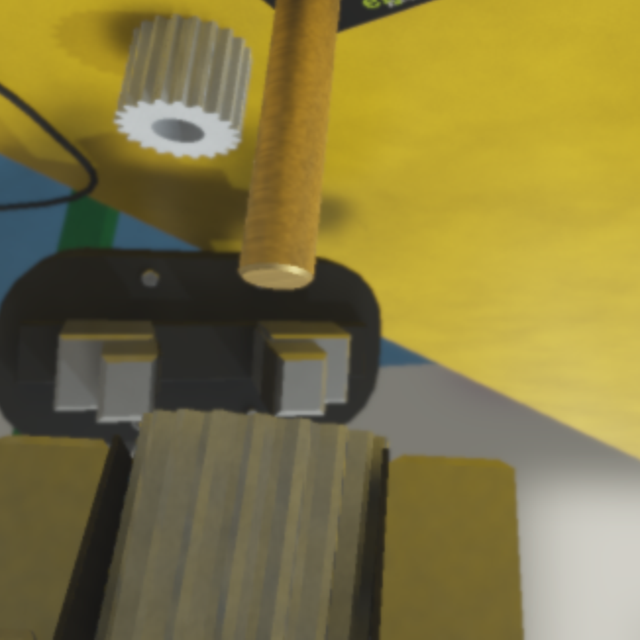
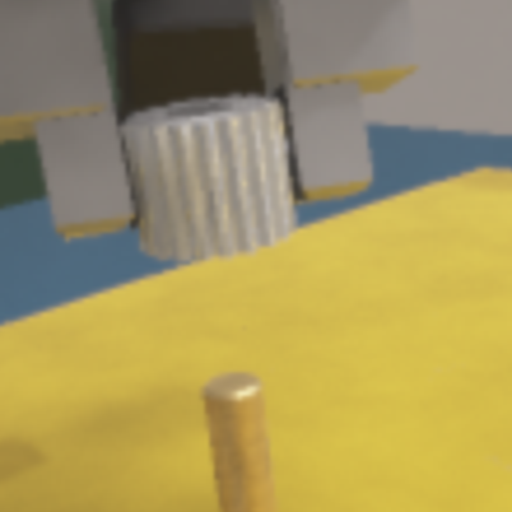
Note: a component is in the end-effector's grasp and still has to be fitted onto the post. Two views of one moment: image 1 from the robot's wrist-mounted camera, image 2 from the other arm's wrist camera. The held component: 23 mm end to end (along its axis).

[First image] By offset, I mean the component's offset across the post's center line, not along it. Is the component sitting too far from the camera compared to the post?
No
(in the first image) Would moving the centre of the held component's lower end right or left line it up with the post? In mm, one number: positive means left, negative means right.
1.2
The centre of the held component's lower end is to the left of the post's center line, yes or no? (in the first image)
no
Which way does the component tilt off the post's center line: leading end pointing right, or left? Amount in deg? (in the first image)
right, 2.1°
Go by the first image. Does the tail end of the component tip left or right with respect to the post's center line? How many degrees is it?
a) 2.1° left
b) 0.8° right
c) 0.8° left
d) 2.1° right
a
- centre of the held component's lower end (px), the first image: [267, 429]
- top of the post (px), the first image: [275, 279]
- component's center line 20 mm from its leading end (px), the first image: [238, 624]
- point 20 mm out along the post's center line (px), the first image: [258, 421]
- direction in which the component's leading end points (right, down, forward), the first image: [0.08, -0.90, 0.43]
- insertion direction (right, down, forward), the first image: [0.04, -0.90, 0.43]
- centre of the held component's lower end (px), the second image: [220, 237]
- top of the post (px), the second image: [231, 382]
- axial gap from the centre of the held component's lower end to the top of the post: 22.8 mm
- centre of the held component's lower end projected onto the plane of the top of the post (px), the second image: [235, 351]
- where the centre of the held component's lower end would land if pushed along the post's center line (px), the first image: [288, 246]
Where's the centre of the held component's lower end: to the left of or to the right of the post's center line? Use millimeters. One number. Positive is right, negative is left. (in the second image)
1.4
